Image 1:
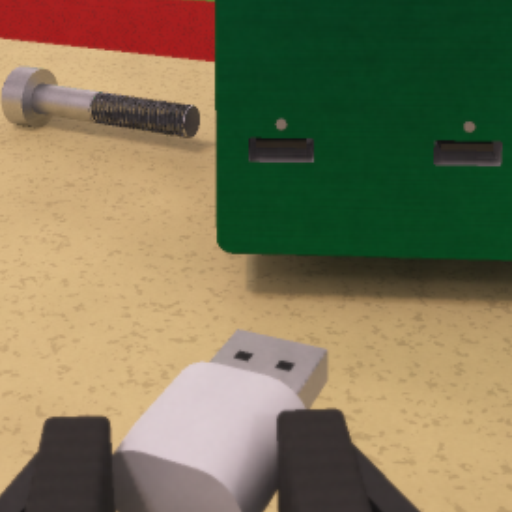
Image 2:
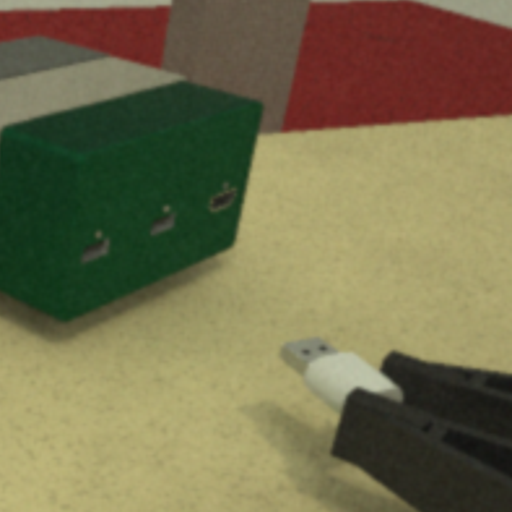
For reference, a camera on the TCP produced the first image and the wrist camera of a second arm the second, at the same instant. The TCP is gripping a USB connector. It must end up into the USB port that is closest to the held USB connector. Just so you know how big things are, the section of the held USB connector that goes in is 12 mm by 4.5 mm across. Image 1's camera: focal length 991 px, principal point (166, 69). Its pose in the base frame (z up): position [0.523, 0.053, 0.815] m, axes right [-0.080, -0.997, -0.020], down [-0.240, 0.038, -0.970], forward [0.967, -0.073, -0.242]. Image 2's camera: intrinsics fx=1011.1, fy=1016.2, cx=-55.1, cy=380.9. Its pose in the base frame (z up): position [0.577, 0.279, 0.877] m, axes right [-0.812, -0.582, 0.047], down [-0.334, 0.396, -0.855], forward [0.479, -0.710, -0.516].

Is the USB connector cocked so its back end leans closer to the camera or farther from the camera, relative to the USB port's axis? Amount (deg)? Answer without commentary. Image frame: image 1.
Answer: 1 degree farther

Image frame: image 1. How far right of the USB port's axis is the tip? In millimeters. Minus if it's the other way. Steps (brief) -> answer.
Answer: Tip at (282, 354), USB port at (281, 150)
Gap along the axis ≈ 69.3 mm
Pushed straight in, it lands at (280, 165)
Its miss has a component of 1.1 px left
Scale that way ≈ 5.28 px/mm
Offset = 1.1 / 5.28 = 0.2 mm
=> -0.2

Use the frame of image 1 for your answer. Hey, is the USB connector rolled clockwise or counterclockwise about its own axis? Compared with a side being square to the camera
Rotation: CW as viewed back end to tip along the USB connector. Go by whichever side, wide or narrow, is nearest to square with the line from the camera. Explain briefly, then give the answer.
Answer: Across its tip, its midline runs from (237, 343) to (328, 364)
Square to the camera, that would run from (243, 322) to (321, 386)
So it's rolled about 32° counterclockwise
=> counterclockwise

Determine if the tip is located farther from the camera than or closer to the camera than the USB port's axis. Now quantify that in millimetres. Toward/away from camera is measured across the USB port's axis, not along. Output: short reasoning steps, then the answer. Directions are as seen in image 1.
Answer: Image 1: tip at (282, 354), USB port at (281, 150)
Image 2: tip at (298, 346), USB port at (95, 250)
Let g be the gap along the axis, d the offset away from image 1's camera, and s the offset to the right in image 1
s ≈ -0.2 mm
In image 1 it looks 25.1 mm out along the axis: 0.32 g + 0.95 d = 25.1
In image 2 it looks 58.9 mm out along the axis: 0.84 g + 0.26 d + 0.47 s = 58.9
Solving: g = 69.3 mm, d = 3.1 mm
=> 3.1 mm farther

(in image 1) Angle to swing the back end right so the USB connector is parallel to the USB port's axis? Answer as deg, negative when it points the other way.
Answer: 22

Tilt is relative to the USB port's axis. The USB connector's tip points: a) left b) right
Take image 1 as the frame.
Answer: b
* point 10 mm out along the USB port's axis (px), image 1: (281, 168)
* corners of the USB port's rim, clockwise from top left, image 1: (248, 137), (314, 138), (313, 163), (248, 161)
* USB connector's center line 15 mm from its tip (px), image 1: (232, 420)
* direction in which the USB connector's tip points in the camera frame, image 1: [0.47, -0.25, 0.85]
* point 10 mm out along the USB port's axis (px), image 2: (121, 261)
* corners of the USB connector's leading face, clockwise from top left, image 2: (281, 342), (318, 336), (314, 350), (278, 357)
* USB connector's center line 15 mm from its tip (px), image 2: (336, 376)
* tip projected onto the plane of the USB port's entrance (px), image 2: (94, 259)

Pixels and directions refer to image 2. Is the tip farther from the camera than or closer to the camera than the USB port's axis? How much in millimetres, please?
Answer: 1.3 mm farther

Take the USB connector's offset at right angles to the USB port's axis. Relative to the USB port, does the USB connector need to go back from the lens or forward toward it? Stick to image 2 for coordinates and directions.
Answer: Forward toward the lens, 1.3 mm.
